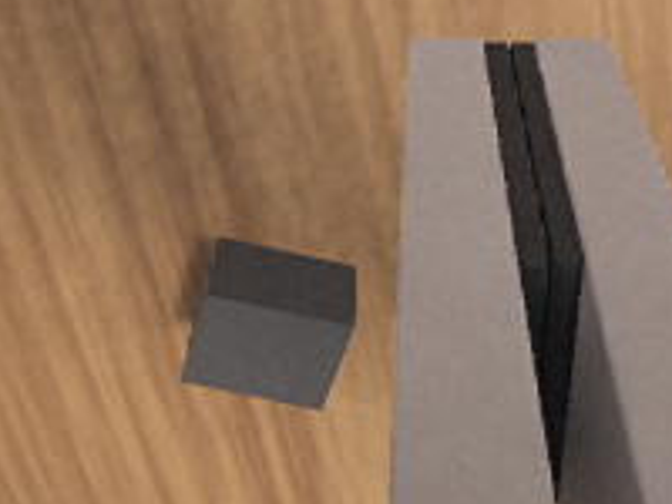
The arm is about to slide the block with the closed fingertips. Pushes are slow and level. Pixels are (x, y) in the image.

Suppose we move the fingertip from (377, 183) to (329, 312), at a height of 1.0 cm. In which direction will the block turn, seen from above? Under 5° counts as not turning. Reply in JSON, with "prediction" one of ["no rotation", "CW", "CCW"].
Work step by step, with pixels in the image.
In the image, it goes mostly down.
The center of mass is at (270, 323). Projected to the push's height, it's at (269, 329).
The push's line passes right of the center of mass.
Pushing down, right of the center of mass, turns it clockwise.
Answer: {"prediction": "CW"}
